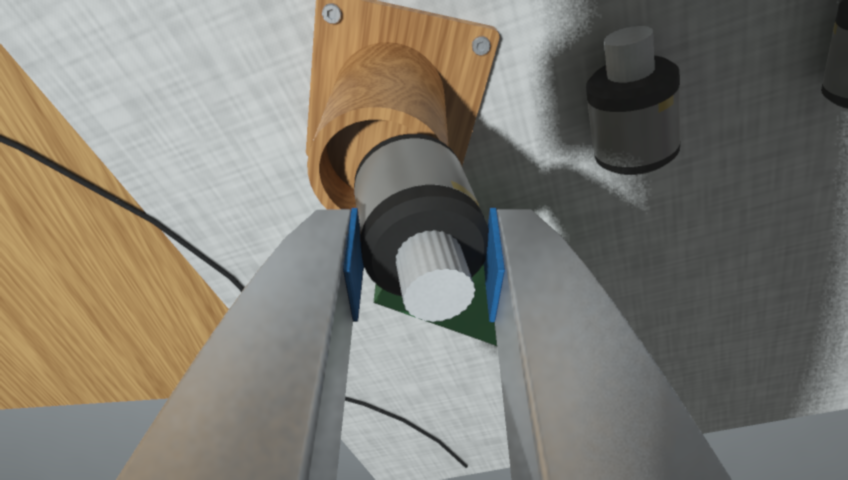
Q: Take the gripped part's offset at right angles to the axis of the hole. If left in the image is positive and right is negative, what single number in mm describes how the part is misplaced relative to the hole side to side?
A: -8 mm
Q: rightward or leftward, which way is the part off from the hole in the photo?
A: rightward
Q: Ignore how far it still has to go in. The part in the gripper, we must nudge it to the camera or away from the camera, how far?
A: Away from the camera, 2 mm.
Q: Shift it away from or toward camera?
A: Away
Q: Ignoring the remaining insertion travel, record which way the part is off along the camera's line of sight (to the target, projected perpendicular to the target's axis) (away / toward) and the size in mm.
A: Toward, 2 mm
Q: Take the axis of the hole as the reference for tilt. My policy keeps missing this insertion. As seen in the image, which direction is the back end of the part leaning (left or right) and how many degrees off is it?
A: Right, 9 degrees
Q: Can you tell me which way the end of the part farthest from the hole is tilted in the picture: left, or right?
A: Right
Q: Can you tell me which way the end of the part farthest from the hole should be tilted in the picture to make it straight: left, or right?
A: Left
